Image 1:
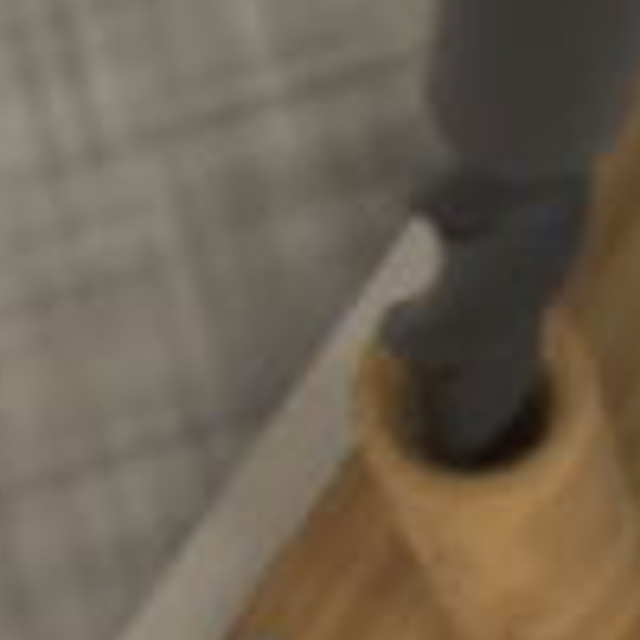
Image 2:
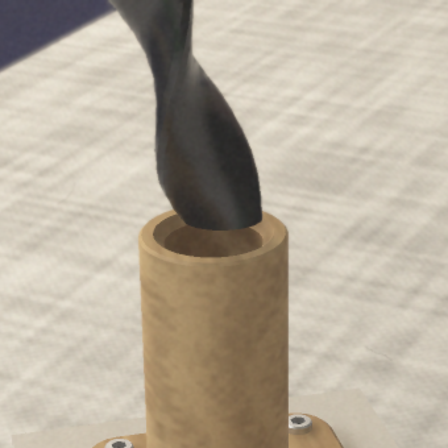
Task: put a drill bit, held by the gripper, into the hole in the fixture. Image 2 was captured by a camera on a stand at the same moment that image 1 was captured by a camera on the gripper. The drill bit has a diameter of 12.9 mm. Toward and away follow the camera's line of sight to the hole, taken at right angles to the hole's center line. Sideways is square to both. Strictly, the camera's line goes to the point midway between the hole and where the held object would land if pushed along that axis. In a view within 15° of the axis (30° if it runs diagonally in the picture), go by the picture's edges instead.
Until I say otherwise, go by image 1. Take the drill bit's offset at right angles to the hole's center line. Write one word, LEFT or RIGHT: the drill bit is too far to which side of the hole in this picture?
LEFT
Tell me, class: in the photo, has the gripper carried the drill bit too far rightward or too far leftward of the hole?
It has carried it too far leftward.
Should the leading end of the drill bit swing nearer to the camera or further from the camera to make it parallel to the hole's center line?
nearer
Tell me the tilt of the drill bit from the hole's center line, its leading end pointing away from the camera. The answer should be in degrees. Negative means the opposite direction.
12
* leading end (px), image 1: (447, 383)
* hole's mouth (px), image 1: (471, 388)
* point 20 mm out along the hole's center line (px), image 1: (430, 283)
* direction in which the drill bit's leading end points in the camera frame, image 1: [-0.14, 0.15, 0.98]
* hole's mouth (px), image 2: (213, 232)
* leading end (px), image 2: (222, 218)
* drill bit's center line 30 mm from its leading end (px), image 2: (156, 13)
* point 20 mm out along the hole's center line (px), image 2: (210, 88)
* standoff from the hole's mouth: 1.3 mm
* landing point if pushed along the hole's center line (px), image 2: (222, 227)
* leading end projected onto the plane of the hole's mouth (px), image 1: (449, 389)
